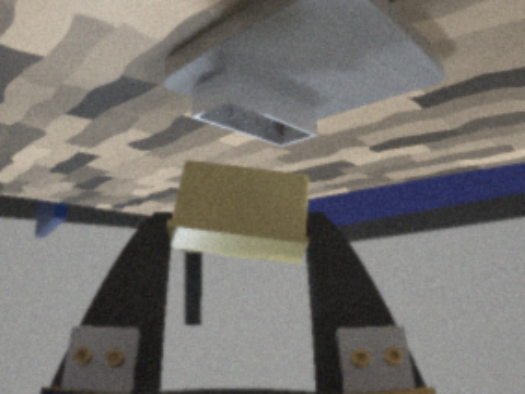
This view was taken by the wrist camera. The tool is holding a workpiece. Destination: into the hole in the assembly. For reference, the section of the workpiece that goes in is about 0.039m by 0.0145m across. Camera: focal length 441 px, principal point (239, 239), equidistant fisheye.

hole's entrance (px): (258, 126)
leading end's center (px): (246, 179)
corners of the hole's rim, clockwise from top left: (197, 117), (228, 102), (312, 135), (281, 145)
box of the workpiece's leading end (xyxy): [184, 159, 310, 198]
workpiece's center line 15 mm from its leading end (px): (240, 220)
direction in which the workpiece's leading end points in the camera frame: [0.13, -0.90, 0.43]
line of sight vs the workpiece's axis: 57.0°
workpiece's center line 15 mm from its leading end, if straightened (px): (246, 225)
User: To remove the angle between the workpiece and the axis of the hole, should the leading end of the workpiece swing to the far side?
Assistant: no
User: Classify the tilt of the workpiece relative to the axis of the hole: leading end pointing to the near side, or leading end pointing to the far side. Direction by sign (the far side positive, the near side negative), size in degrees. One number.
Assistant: 18.5
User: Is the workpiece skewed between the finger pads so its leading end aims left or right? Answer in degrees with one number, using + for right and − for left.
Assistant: 7.5
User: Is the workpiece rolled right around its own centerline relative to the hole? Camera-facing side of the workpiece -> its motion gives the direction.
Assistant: no
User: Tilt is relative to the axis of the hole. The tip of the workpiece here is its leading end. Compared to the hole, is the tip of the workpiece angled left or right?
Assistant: Right.
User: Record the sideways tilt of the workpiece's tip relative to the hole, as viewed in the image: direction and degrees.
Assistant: Right, 6.9°
